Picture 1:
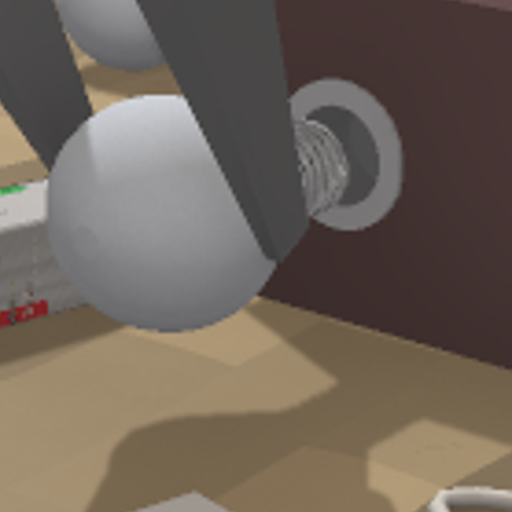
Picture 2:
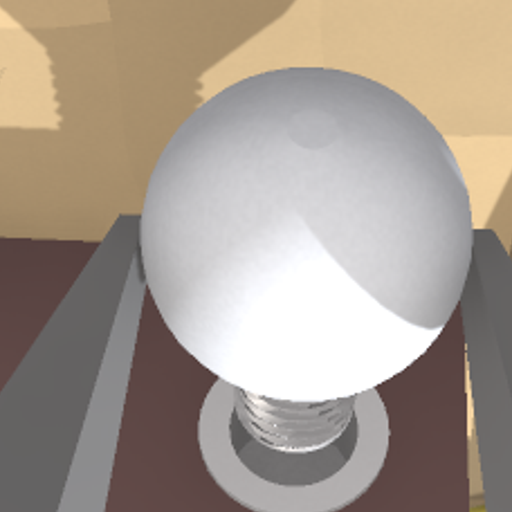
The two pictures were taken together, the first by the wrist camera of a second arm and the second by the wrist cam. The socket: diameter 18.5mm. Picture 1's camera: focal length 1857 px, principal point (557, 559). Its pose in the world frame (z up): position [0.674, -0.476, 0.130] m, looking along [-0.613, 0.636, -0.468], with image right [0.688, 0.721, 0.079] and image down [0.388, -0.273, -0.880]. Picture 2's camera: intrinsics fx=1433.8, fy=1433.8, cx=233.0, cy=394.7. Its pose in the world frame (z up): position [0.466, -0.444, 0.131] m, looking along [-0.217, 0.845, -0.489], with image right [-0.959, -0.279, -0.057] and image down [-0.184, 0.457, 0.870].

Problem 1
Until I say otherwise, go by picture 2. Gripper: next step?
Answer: It's lined up and straight, so slide it straight in.
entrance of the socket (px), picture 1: (337, 156)
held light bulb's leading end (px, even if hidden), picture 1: (312, 165)
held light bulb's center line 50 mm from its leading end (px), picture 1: (120, 231)
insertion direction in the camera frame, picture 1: [0.50, -0.37, 0.78]
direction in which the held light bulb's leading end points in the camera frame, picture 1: [0.50, -0.37, 0.78]
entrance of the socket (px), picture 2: (293, 428)
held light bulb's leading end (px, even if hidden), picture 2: (294, 401)
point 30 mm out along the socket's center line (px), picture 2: (301, 315)
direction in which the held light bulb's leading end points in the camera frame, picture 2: [0.00, 0.49, 0.87]
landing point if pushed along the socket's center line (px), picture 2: (292, 428)
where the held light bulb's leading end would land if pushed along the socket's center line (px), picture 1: (338, 156)
